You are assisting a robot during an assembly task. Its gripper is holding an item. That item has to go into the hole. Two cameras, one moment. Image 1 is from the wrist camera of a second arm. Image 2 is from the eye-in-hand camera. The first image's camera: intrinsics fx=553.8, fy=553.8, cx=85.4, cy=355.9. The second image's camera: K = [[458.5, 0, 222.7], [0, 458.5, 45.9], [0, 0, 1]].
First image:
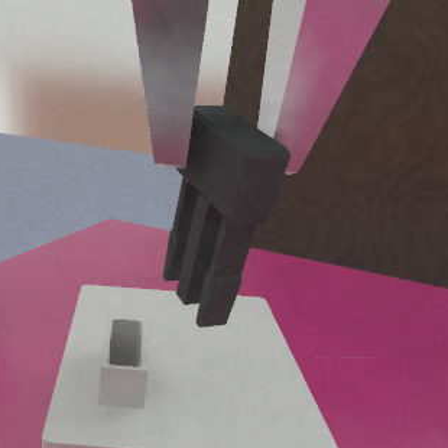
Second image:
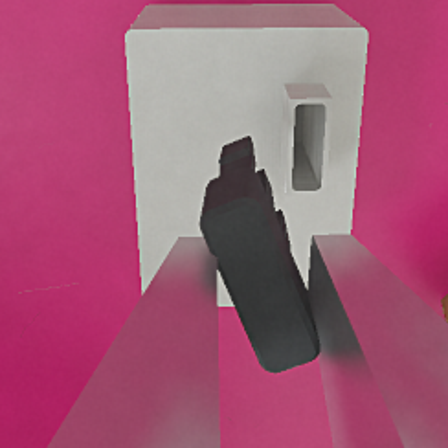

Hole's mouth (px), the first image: [126, 341]
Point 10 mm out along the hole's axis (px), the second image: [316, 167]

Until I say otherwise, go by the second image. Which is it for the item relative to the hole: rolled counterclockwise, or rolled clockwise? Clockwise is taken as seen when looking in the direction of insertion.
Counterclockwise

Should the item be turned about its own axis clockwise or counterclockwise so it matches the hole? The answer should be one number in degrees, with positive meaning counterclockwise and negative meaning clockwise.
-23
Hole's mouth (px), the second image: [308, 148]
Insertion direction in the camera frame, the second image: [-0.02, -0.28, 0.96]
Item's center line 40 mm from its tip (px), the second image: [259, 273]
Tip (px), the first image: [192, 299]
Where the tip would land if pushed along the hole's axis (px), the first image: [186, 341]
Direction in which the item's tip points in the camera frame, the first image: [-0.08, 0.76, 0.64]
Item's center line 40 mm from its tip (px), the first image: [230, 148]
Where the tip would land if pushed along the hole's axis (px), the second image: [249, 157]
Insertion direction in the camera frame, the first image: [-0.04, 0.87, 0.49]
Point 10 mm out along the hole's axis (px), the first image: [128, 307]

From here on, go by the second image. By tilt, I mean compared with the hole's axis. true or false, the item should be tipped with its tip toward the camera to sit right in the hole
true

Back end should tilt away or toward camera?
away
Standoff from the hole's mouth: 12.7 mm
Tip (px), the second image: [253, 182]
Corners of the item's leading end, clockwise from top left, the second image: [222, 146], [249, 135], [285, 218], [257, 228]

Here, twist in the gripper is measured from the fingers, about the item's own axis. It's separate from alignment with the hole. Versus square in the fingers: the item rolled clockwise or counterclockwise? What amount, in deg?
Counterclockwise, 22°

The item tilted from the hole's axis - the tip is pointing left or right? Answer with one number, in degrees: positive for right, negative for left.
1

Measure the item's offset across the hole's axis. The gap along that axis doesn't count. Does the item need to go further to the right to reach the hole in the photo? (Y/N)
Y

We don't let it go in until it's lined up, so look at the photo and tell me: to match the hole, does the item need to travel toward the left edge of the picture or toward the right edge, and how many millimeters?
Toward the right edge, 16.8 mm
